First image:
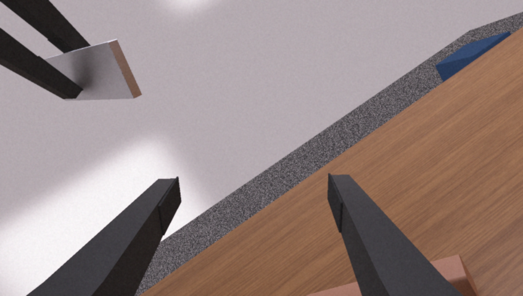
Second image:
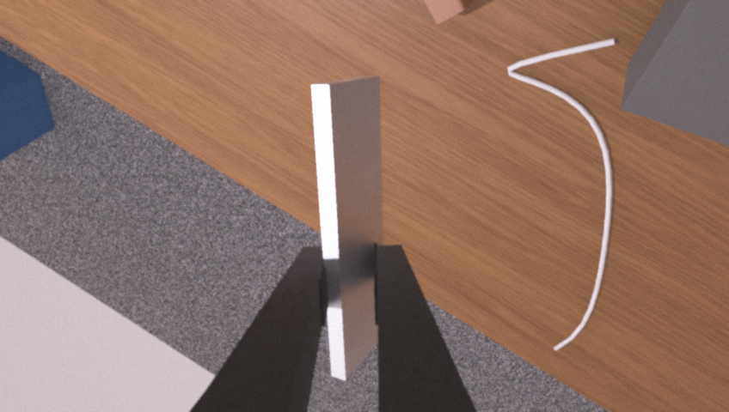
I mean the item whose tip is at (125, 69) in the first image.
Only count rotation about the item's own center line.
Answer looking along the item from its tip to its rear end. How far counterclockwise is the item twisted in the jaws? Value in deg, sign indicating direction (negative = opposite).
-27
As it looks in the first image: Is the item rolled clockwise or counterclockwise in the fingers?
clockwise
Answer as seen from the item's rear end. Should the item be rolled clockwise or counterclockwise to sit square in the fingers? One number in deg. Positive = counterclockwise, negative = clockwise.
-27
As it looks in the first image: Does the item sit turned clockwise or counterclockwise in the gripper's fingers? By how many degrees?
clockwise, 27°
